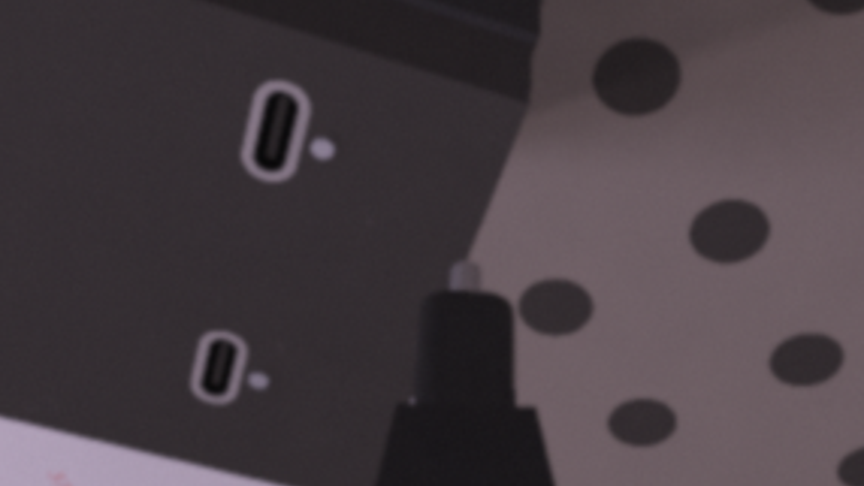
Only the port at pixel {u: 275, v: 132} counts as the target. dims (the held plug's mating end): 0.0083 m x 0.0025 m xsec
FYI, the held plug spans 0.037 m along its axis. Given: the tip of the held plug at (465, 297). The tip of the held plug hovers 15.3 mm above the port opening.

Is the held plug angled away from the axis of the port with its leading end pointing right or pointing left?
Left

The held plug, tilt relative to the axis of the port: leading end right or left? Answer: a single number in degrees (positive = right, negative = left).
-3

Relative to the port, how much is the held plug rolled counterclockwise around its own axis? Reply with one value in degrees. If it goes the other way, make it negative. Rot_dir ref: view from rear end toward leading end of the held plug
16

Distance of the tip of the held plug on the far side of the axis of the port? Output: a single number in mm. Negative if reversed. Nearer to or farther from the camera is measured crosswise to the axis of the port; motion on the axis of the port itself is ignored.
2

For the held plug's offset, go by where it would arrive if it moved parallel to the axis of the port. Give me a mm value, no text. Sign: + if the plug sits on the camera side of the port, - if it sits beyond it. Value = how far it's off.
-2

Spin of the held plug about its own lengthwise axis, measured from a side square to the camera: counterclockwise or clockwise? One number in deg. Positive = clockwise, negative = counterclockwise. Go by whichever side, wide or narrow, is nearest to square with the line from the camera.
1

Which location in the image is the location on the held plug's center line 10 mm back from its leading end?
(464, 382)

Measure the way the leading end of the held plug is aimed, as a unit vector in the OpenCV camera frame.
[0.00, -0.72, 0.70]

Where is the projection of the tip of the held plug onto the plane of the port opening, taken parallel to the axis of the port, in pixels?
(476, 191)

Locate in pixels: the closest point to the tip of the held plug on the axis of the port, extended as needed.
(243, 236)

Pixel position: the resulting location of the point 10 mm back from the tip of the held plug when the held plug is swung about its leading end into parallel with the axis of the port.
(457, 379)

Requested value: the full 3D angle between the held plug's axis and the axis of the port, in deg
3 deg
